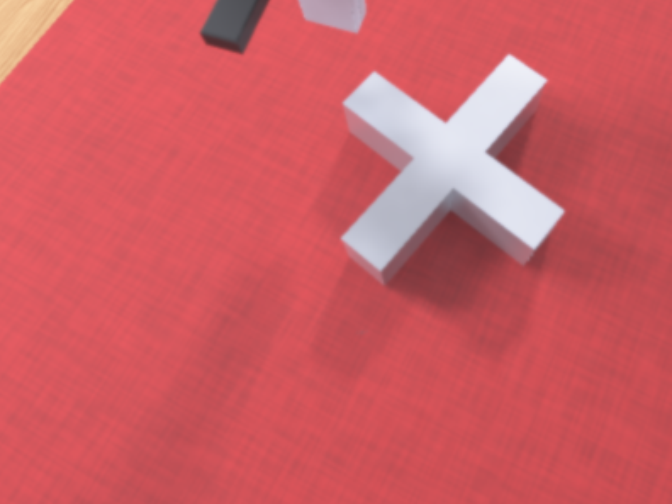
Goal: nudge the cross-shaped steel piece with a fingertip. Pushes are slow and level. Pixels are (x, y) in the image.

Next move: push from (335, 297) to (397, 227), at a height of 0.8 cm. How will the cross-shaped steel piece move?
It slides along with almost no turn.
